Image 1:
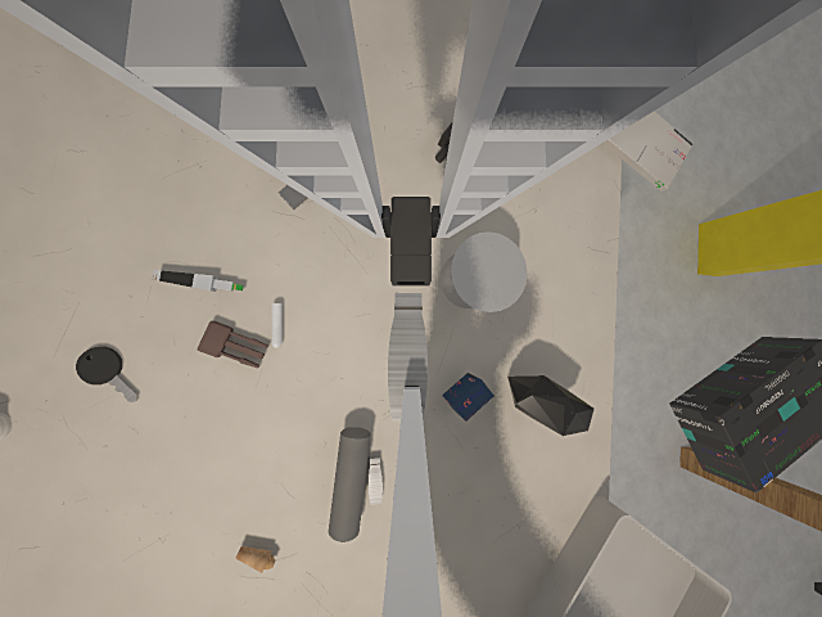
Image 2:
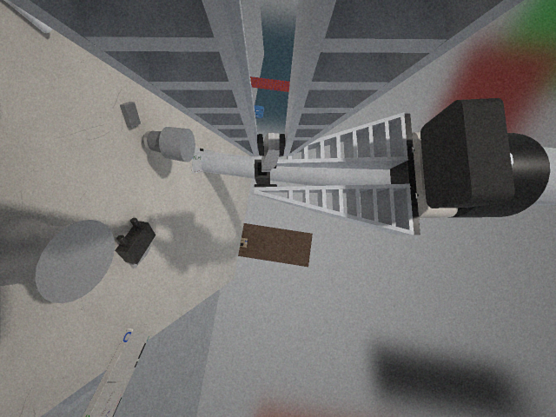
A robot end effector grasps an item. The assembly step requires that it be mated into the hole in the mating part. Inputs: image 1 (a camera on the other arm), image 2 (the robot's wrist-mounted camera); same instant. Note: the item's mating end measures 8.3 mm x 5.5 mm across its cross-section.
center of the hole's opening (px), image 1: (411, 283)
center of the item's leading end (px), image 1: (408, 295)
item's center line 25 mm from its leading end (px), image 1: (407, 376)
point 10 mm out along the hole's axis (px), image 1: (411, 314)
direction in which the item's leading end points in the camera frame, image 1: [0.01, -0.98, 0.21]
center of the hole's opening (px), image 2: (262, 168)
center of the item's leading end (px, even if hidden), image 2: (265, 165)
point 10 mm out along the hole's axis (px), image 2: (261, 164)
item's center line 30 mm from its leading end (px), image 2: (271, 147)
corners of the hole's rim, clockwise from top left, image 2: (257, 162), (266, 162), (266, 175), (257, 175)
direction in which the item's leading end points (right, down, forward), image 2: [-0.16, 0.11, 0.98]
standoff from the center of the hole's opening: 4.1 mm
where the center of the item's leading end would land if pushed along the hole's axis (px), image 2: (265, 167)
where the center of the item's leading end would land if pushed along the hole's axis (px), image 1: (408, 282)
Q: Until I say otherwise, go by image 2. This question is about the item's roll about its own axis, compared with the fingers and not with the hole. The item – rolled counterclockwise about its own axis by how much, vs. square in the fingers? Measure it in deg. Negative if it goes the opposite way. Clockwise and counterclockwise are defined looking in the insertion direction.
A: 0
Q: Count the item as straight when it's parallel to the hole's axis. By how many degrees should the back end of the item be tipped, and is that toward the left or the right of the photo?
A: 8°, toward the left.
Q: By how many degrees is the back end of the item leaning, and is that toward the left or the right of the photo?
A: 8°, toward the right.
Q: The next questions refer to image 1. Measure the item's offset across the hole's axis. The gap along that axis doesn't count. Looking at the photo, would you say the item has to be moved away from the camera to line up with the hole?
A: Yes
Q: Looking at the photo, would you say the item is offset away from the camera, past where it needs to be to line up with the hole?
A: No
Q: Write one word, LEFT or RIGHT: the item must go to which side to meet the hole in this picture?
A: RIGHT
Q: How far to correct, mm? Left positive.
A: -0.8 mm
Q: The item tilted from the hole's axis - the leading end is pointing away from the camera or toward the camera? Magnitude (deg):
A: away, 8°
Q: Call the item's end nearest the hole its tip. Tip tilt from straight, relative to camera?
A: 8° away from the camera.
